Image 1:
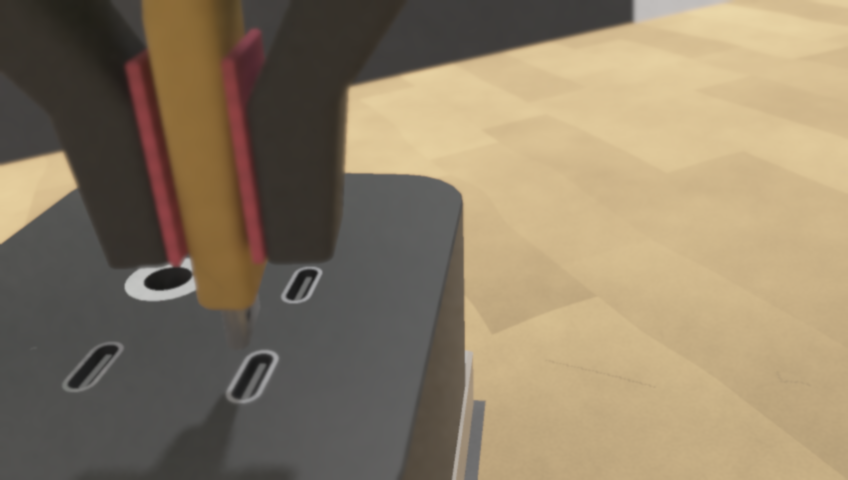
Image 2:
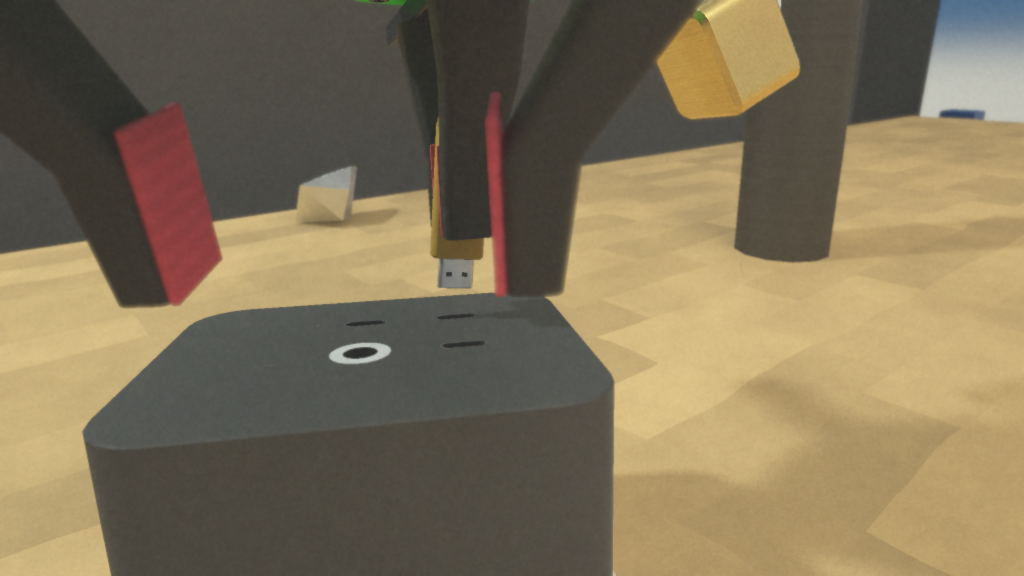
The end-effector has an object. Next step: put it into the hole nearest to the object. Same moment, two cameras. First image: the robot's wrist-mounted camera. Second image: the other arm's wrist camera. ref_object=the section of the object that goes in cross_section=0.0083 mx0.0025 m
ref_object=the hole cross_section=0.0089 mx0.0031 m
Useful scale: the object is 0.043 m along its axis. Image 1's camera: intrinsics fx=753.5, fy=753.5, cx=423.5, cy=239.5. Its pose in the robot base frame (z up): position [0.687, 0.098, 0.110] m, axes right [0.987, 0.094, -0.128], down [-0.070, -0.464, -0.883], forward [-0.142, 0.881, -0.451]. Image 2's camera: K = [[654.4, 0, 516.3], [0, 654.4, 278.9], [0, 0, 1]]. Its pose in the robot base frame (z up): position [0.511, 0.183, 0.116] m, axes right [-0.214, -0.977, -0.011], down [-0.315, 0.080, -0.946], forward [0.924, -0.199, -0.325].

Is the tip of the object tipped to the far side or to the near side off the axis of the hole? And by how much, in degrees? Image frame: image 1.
7° to the far side
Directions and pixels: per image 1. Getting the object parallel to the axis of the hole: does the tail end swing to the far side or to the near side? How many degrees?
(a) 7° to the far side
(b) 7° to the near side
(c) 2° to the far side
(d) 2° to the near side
a
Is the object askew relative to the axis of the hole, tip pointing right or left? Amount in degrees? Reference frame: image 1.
1° left
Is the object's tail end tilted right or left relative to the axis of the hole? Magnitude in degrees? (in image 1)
1° right
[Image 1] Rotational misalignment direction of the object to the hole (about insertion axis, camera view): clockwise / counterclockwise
counterclockwise
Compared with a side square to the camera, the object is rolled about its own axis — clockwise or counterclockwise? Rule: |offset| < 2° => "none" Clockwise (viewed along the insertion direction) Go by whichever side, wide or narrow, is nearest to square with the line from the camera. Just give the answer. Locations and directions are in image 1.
Clockwise
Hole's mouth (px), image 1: (253, 375)
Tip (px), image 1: (244, 326)
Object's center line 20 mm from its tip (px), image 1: (220, 172)
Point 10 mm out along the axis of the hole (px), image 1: (240, 304)
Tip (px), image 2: (454, 287)
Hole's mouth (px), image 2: (456, 316)
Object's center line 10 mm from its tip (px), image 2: (457, 244)
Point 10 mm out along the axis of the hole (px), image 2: (454, 275)
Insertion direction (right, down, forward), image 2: [0.03, 0.97, 0.24]
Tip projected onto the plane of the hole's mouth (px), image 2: (456, 316)
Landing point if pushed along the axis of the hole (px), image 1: (253, 376)
